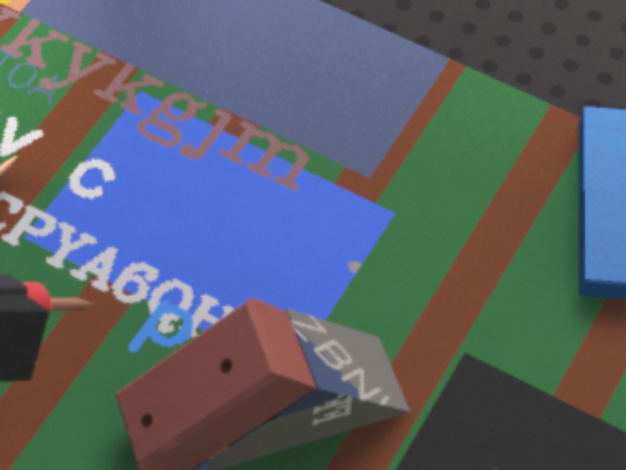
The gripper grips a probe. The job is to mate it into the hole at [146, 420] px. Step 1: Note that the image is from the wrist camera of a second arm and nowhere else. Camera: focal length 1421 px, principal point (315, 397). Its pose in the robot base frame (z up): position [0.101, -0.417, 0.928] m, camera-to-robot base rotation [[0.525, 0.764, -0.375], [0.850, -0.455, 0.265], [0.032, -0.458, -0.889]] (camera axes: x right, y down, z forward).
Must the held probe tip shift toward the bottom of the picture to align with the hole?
Yes
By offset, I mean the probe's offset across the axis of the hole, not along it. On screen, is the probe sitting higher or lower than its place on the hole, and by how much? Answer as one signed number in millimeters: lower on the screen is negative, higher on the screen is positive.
+19.9 mm
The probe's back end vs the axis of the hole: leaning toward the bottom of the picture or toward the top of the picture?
Down
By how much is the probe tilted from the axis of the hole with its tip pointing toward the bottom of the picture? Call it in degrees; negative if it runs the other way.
-15
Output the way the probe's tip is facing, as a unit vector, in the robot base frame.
[0.02, 0.77, -0.64]
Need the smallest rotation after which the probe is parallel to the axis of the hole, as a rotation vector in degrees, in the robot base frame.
[-13, -4, -5]
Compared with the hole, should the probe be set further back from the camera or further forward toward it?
Further back
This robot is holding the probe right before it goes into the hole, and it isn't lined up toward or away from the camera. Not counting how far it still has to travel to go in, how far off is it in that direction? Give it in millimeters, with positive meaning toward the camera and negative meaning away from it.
+5.4 mm
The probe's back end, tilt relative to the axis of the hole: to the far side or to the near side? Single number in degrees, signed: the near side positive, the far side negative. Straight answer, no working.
-3
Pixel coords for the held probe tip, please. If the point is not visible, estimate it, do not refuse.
(93, 305)
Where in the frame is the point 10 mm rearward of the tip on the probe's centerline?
(54, 304)
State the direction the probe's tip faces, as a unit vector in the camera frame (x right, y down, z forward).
[0.65, -0.04, 0.76]
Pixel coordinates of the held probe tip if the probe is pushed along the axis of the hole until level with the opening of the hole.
(191, 340)
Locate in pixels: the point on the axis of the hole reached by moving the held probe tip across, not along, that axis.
(45, 392)
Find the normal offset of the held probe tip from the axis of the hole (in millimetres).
20.6 mm
